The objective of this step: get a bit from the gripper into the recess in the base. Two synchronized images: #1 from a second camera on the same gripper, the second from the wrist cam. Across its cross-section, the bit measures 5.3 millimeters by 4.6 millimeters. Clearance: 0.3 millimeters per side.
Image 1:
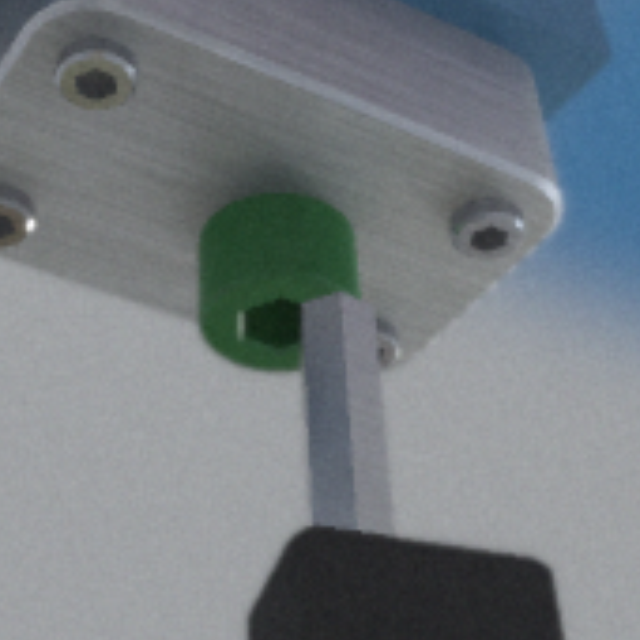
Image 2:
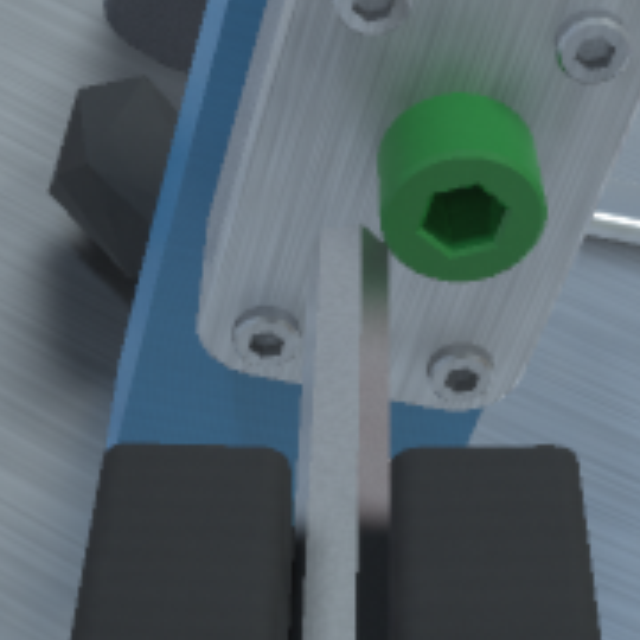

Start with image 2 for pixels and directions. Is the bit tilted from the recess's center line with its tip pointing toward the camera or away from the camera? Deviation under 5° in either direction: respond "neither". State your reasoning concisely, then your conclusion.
If it were straight, the bit would be seen about 38° from end-on
It's seen about 40° from end-on
Its rear end leans 40 - 38 = 2° away from the camera, so its tip points toward the camera
Final answer: neither
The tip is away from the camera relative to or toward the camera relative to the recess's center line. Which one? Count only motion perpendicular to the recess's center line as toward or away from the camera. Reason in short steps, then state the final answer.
Image 2: tip at (348, 250), recess at (464, 221)
Image 1: tip at (335, 314), recess at (280, 327)
Let g be the gap along the axis, d the offset away from image 2's camera, and s the offset to the right in image 2
s ≈ -7.9 mm
In image 2 it looks 1.0 mm out along the axis: 0.61 g + 0.79 d + 0.05 s = 1.0
In image 1 it looks -0.7 mm out along the axis: 0.8 g - 0.14 d + 0.58 s = -0.7
Solving: g = 4.5 mm, d = -1.7 mm
Final answer: toward
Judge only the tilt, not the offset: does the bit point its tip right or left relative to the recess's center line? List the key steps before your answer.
Tip at (348, 250)
30 mm back along its center line: (339, 617)
If it were straight, that would be at (355, 609)
The difference has a component of 17.0 px left
At about 19.66 px/mm, that's 17.0 / 19.66 = 0.9 mm
Its rear end leans asin(0.9 / 30) = 2° that way, so its tip points right
Final answer: right
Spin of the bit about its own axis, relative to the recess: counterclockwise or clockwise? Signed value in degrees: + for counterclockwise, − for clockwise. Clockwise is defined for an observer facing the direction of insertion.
-3
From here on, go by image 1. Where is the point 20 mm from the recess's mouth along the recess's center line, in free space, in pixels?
(293, 600)
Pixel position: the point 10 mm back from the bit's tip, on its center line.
(344, 448)
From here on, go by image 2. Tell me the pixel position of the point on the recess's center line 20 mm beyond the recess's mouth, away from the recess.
(488, 426)
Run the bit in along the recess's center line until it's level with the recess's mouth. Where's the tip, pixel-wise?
(348, 209)
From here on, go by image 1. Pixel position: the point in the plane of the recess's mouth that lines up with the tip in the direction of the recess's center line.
(331, 259)
